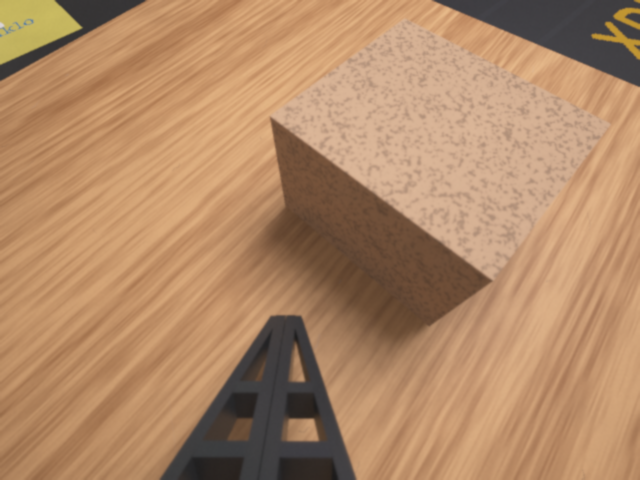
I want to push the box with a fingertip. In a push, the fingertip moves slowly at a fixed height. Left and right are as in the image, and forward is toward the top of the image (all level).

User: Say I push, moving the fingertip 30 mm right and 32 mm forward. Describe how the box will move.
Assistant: It slides along with almost no turn.

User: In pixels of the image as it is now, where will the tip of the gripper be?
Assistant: (378, 226)

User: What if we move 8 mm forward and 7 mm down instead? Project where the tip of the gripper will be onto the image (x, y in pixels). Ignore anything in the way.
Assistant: (289, 301)

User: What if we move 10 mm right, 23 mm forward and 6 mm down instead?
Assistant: (321, 258)

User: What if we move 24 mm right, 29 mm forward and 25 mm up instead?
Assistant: (374, 189)
